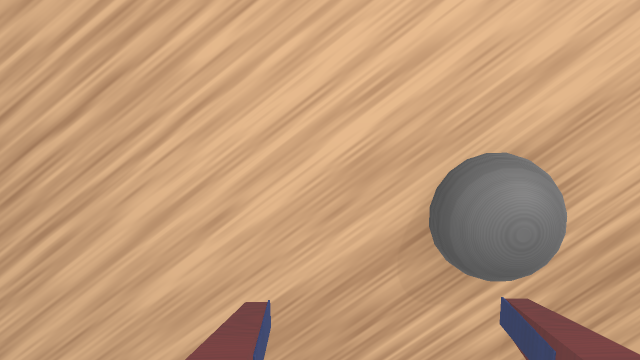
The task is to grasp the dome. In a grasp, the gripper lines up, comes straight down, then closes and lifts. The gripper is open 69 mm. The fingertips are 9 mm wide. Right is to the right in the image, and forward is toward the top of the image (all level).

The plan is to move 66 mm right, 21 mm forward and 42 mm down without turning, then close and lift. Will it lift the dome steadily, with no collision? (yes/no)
no

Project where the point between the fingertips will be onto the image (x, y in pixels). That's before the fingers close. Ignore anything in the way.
(538, 210)

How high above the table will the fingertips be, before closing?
18 mm
